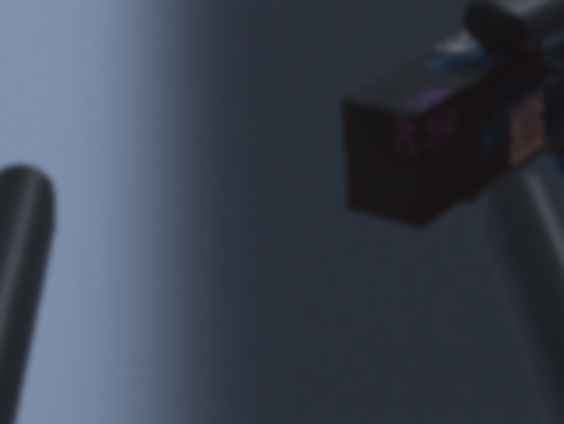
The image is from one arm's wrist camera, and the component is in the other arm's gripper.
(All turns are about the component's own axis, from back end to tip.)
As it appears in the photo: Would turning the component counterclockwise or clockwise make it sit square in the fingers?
clockwise
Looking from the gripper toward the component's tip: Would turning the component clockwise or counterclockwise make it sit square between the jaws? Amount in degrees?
counterclockwise, 18 degrees
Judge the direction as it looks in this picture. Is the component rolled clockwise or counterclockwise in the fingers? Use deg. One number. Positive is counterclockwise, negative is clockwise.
18
